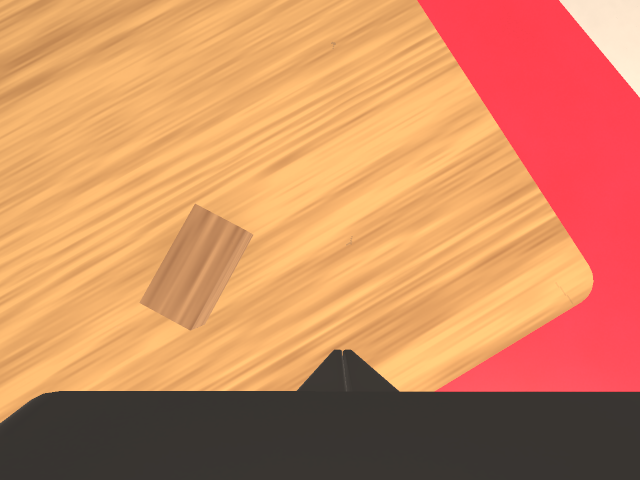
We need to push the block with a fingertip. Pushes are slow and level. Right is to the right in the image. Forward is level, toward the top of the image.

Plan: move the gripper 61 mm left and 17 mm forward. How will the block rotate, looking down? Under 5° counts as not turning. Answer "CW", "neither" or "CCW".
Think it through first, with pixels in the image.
The push goes from [342, 357] to [183, 312].
In the image, it goes mostly left.
The center of mass is at [200, 266].
The push's line passes below the center of mass.
Pushing left, below the center of mass, turns it clockwise.
Answer: CW
